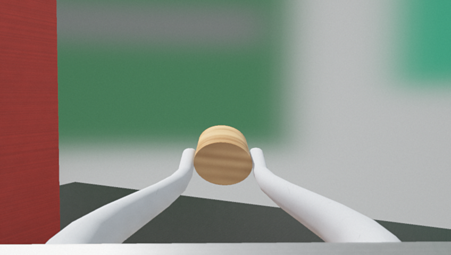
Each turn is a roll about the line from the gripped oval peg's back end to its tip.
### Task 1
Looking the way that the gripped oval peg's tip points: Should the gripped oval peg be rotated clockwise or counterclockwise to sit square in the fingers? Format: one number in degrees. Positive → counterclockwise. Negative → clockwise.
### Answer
+7

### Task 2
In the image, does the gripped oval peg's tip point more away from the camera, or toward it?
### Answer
away

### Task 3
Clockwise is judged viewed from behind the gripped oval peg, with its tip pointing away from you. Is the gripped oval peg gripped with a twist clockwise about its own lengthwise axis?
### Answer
yes
